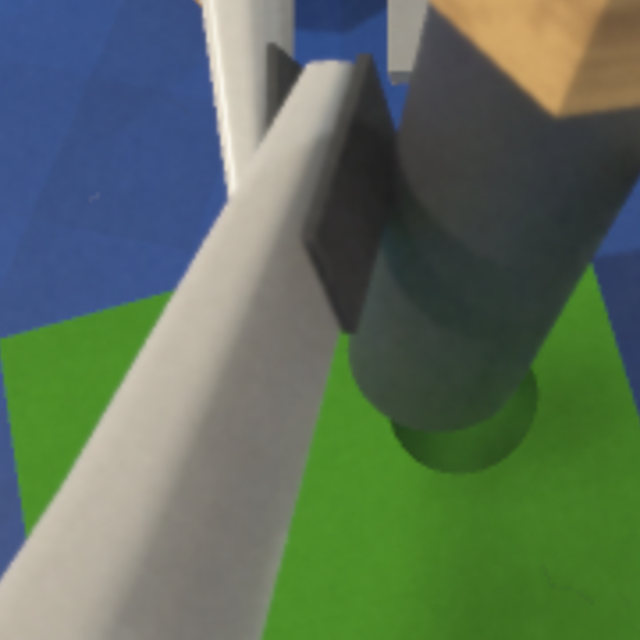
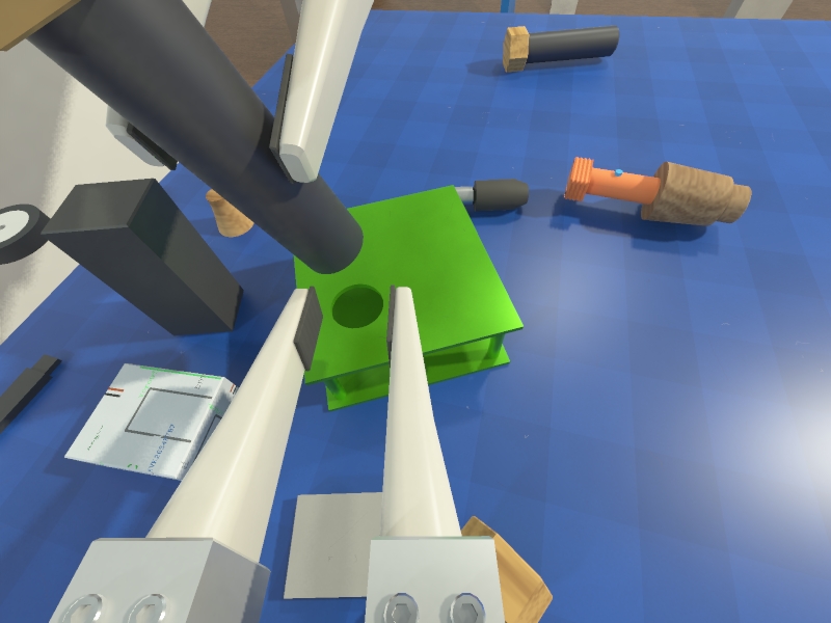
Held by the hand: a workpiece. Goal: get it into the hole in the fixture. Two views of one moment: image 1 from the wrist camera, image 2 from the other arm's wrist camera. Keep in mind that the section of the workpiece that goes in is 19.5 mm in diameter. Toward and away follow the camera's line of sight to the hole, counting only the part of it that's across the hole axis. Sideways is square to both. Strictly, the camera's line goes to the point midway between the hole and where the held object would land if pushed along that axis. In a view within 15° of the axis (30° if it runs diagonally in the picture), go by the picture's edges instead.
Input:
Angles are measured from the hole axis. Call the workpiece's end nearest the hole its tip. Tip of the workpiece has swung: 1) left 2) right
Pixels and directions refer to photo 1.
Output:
1
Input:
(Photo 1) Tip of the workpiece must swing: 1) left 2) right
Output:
2
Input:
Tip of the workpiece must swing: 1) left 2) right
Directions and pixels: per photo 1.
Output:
2
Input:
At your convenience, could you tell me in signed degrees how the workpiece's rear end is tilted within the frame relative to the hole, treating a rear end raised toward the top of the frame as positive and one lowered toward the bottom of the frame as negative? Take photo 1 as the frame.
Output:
+11.7°
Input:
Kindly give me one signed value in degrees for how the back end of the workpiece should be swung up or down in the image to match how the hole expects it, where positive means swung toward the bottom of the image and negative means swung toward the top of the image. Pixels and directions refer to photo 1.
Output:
+11.7°
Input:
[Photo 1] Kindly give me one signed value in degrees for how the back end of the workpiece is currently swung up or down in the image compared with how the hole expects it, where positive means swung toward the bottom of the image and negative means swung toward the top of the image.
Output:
-11.7°
